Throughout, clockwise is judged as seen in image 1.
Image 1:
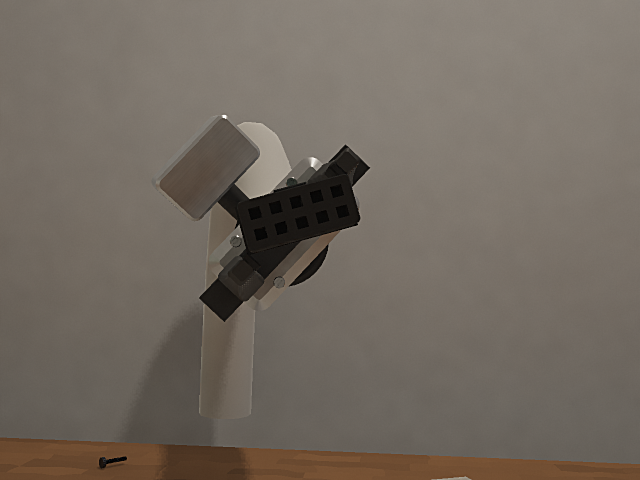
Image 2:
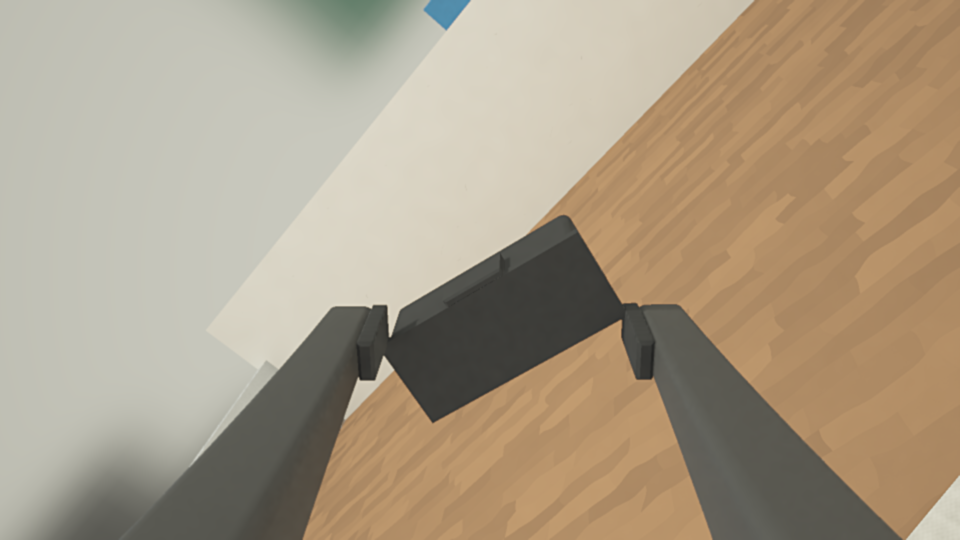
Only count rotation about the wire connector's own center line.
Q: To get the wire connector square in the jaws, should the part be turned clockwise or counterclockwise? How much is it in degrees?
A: counterclockwise, 31°

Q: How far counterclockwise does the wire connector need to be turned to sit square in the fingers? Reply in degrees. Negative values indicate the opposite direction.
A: 31
